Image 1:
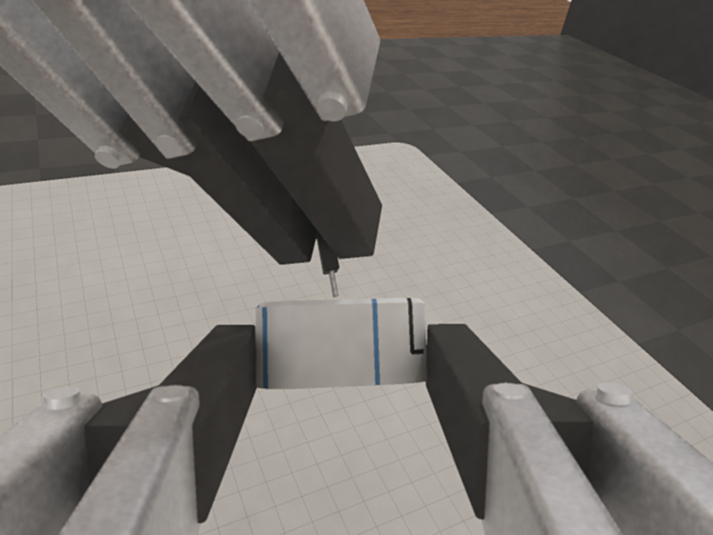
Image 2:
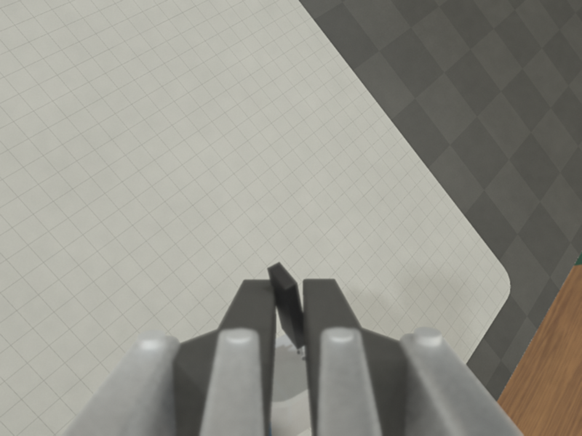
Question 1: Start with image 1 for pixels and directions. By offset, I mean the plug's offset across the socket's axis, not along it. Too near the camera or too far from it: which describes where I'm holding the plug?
Too far from it.

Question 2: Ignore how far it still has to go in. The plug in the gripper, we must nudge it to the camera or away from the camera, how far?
To the camera, 3.1 mm.

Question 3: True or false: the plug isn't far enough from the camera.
False

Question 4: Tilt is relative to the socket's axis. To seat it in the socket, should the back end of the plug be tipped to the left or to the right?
right
